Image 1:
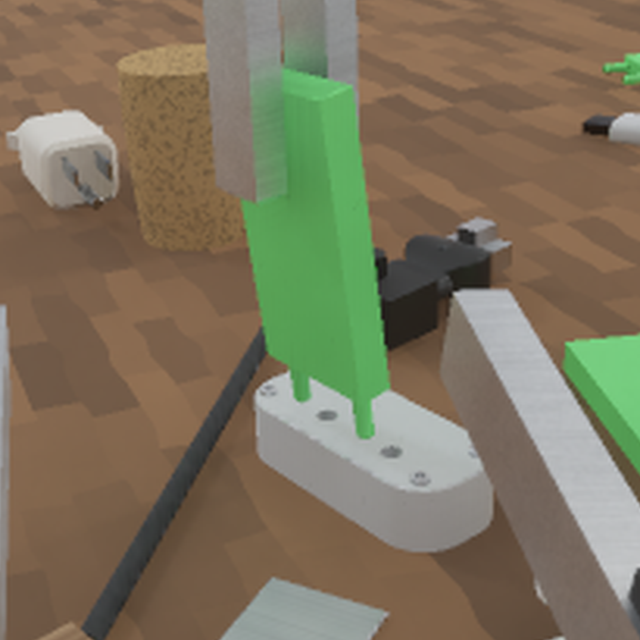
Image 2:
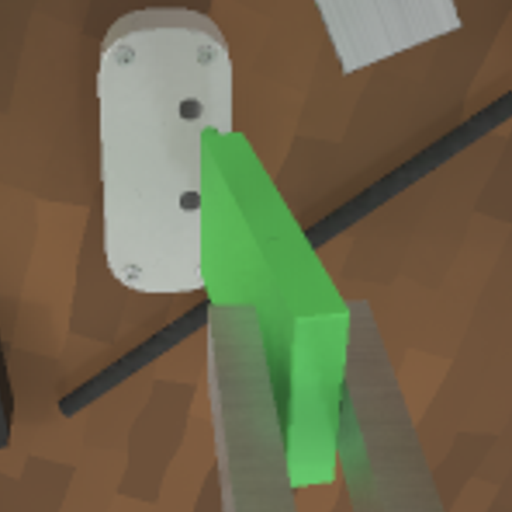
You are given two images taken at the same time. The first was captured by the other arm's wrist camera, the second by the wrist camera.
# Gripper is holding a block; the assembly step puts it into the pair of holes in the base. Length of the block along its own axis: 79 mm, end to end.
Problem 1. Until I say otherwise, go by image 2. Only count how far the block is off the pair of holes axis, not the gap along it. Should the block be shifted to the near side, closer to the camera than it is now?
Yes

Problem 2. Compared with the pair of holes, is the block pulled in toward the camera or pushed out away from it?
Pushed out

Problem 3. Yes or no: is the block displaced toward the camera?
No

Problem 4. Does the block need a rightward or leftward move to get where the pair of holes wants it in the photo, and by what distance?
Leftward, 3.1 mm

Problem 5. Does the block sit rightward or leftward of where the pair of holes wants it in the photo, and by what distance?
Rightward, 3.1 mm

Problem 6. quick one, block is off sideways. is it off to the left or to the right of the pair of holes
to the right

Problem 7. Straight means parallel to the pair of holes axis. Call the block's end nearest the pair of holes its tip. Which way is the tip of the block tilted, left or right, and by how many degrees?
Left, 7 degrees
